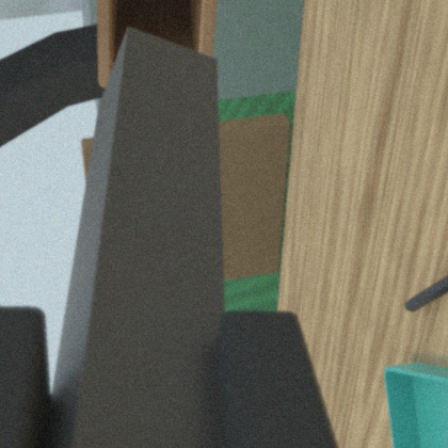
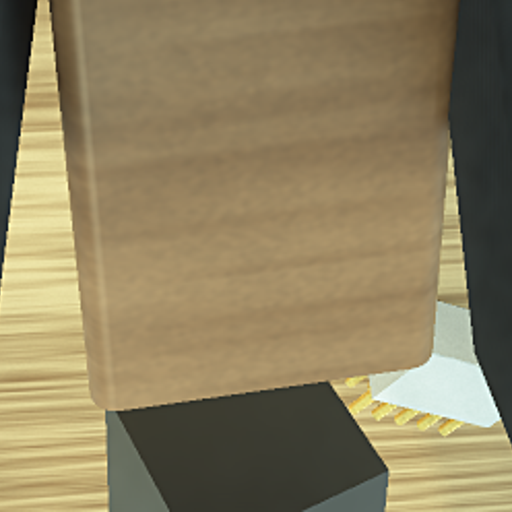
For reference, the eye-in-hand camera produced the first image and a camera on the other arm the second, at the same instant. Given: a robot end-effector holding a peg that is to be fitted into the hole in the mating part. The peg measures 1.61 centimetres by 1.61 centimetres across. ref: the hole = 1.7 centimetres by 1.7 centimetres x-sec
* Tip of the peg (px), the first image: (156,83)
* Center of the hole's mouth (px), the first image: (155,34)
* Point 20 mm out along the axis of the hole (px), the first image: (156,82)
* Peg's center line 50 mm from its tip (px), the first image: (142,268)
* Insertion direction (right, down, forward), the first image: [0.02, -0.67, 0.74]
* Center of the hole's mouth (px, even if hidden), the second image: (240,250)
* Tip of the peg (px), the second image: (243,429)
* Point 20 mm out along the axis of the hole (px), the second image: (243,425)
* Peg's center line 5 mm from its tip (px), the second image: (242,471)
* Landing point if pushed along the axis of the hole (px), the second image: (240,252)
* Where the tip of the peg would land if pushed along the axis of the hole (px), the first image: (155,35)
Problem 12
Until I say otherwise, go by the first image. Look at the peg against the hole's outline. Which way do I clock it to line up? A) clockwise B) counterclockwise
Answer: B
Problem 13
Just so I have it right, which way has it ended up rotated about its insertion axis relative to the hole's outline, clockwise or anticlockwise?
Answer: Clockwise
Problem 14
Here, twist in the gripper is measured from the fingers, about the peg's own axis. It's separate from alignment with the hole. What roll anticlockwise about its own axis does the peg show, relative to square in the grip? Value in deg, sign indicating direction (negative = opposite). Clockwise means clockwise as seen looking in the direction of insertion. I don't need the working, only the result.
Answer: -19
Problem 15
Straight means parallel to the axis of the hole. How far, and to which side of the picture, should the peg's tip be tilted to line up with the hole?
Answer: 3° to the left
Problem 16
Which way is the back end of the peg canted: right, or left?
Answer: It's canted left.
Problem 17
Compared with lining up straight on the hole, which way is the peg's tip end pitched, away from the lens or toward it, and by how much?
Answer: Toward the lens, 2°
